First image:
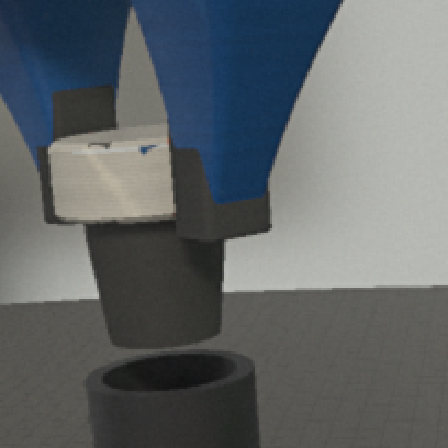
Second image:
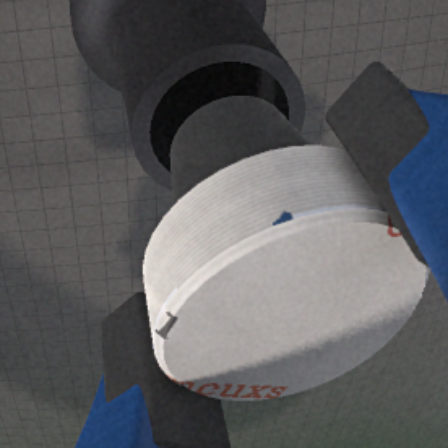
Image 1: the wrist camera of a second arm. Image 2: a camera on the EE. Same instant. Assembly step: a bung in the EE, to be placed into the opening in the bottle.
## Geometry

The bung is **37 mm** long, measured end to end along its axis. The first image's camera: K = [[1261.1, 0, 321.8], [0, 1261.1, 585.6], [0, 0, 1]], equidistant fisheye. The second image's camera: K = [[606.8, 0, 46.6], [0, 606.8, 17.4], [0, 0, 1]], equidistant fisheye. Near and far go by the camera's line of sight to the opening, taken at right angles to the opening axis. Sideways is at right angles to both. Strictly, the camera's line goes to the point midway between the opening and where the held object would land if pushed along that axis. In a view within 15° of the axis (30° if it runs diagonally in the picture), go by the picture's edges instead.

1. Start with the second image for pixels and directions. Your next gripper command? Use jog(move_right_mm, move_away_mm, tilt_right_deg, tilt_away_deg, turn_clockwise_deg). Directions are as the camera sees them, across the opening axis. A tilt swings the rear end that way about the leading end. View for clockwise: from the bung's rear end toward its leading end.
jog(0.0, 0.1, 0, 0, 0)
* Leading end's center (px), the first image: x=165, y=335
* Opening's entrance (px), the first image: x=169, y=371
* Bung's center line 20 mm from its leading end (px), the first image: x=155, y=226
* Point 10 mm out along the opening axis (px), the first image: x=164, y=318
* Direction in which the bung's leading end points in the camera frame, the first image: [0.06, 0.90, 0.43]
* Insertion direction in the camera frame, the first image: [0.06, 0.90, 0.43]
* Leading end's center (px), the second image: x=230, y=149
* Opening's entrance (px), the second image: x=221, y=126
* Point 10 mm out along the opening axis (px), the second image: x=235, y=160
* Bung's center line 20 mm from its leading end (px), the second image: x=264, y=231
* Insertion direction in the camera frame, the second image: [0.01, -0.39, 0.92]
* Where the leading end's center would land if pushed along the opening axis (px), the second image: x=220, y=126
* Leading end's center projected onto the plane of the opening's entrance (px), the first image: x=169, y=371
